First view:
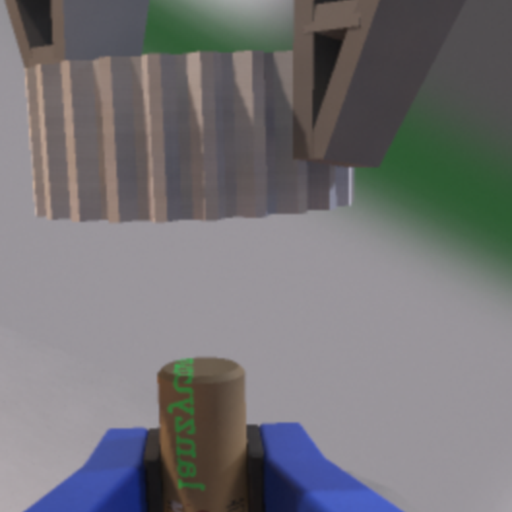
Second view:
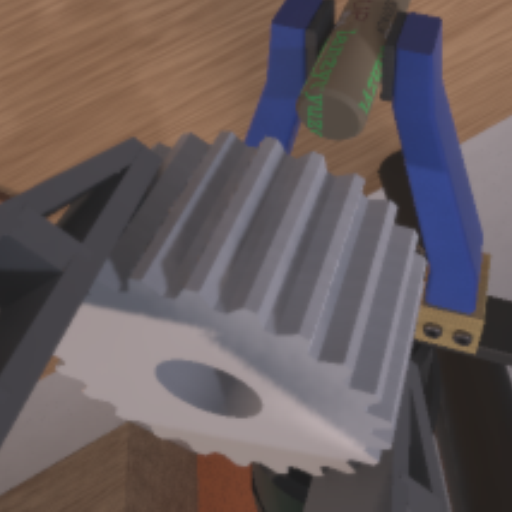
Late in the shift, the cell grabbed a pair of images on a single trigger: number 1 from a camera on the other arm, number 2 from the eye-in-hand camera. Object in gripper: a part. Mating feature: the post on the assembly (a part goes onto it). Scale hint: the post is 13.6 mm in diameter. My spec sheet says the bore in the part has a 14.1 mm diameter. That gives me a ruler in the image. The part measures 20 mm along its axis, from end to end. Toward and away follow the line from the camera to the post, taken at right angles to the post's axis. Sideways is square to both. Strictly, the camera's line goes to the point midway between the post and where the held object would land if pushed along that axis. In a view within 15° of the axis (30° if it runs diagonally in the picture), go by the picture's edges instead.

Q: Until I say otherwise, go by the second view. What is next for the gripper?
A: It's lined up and straight, so push it straight on.
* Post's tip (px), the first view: (200, 366)
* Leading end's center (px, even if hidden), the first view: (194, 206)
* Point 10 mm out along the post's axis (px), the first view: (198, 302)
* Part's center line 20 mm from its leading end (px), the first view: (188, 66)
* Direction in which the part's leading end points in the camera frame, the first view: [0.04, 0.98, 0.22]
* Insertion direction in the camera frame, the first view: [0.04, 0.98, 0.22]
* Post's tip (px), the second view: (328, 118)
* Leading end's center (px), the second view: (274, 239)
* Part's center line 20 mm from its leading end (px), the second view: (209, 388)
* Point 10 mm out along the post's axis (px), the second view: (309, 162)
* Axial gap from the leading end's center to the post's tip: 24 mm
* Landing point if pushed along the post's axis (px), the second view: (328, 118)
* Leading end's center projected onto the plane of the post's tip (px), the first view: (200, 366)
